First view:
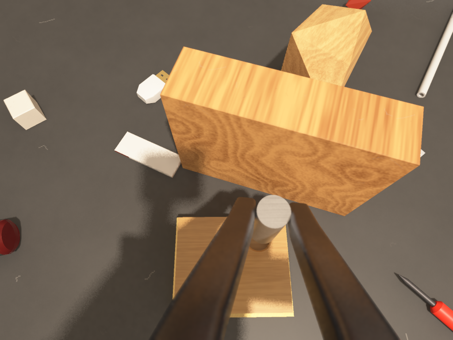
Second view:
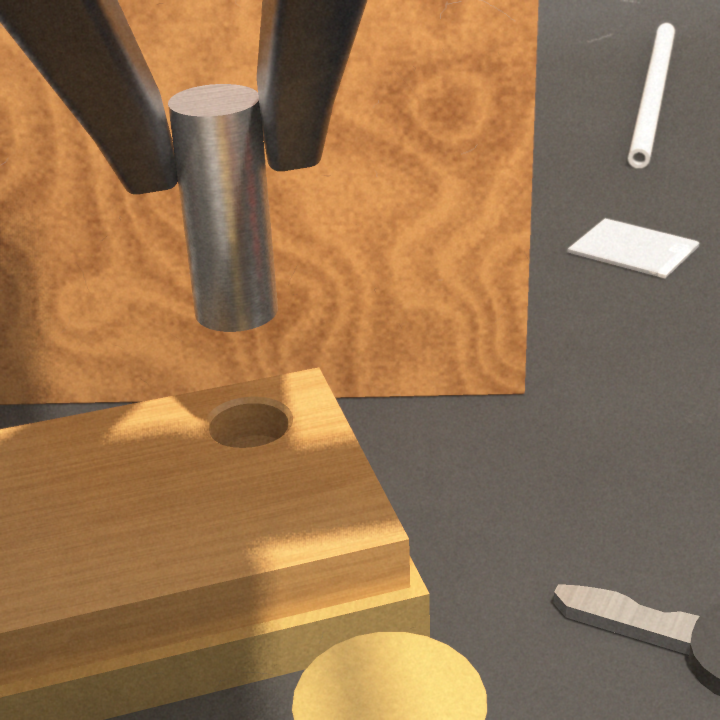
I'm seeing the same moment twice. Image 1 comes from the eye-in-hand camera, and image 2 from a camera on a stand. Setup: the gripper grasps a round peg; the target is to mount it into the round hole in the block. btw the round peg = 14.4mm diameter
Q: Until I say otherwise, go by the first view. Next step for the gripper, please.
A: It's lined up and straight, so guide it straight in.

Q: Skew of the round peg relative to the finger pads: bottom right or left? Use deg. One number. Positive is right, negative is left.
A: -3.6

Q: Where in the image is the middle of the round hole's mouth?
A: x=258, y=238

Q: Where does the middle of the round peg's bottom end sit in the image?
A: x=262, y=230

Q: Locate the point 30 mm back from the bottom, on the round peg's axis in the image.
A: x=271, y=216

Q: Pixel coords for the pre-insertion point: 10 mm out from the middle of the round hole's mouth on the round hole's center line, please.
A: x=260, y=234

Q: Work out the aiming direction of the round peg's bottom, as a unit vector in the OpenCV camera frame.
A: [-0.01, 0.39, 0.92]

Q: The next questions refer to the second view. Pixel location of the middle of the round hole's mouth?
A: x=248, y=421

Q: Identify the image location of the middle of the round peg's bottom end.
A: x=236, y=310

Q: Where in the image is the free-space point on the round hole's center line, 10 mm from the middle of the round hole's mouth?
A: x=243, y=375

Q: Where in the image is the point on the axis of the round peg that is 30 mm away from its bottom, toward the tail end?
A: x=219, y=148

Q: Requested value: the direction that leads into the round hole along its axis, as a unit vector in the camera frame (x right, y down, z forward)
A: [0.04, 0.85, 0.53]

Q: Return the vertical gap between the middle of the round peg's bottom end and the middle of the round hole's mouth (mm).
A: 23 mm

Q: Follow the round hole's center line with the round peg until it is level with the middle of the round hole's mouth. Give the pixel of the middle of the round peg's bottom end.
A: x=248, y=421

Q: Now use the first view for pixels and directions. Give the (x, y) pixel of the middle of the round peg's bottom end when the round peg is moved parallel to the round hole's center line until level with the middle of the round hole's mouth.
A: x=258, y=238
